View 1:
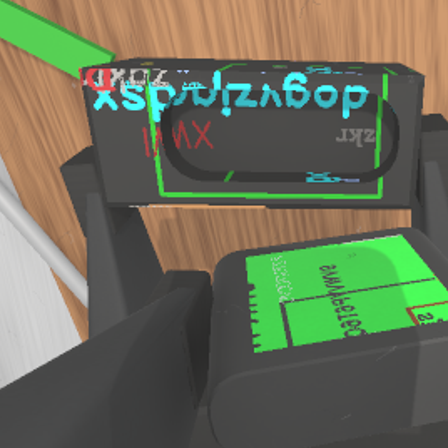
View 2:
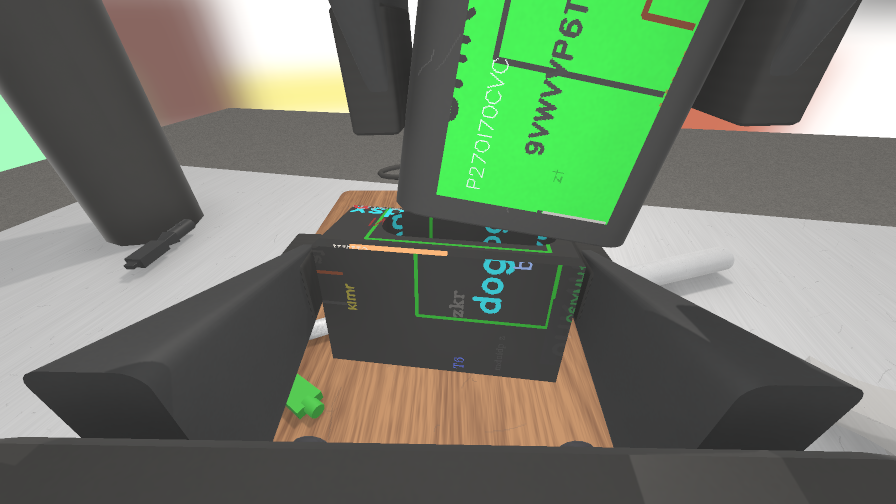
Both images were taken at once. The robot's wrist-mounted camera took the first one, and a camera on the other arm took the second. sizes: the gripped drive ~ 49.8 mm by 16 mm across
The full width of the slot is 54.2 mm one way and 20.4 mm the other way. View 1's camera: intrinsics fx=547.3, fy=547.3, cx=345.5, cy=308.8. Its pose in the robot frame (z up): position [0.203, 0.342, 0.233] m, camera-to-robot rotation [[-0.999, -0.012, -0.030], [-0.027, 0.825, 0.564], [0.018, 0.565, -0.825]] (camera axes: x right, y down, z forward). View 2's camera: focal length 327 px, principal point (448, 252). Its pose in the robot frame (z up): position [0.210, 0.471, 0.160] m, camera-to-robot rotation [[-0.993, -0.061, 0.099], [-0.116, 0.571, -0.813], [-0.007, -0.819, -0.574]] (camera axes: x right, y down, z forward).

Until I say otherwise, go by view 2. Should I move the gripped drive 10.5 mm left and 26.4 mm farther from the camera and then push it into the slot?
No. Tilt the gripped drive's rear end 9° left, pivoting on its leading end. Roll it 6° clockwise, as seen from its rear end. Then make that move, and guide it straight in.
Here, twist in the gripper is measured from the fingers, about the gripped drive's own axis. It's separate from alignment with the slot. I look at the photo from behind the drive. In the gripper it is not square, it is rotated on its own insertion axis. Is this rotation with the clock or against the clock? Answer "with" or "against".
against
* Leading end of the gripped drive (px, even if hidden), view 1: (324, 270)
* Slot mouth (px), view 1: (281, 138)
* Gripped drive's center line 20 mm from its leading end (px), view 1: (341, 310)
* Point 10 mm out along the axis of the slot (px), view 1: (278, 146)
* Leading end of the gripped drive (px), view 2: (509, 217)
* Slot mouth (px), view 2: (468, 226)
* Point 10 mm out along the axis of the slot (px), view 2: (470, 196)
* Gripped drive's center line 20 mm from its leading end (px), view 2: (537, 121)
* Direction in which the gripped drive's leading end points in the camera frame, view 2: [-0.18, 0.86, 0.48]
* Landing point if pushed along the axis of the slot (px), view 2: (502, 273)
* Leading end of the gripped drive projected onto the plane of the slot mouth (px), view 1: (324, 247)
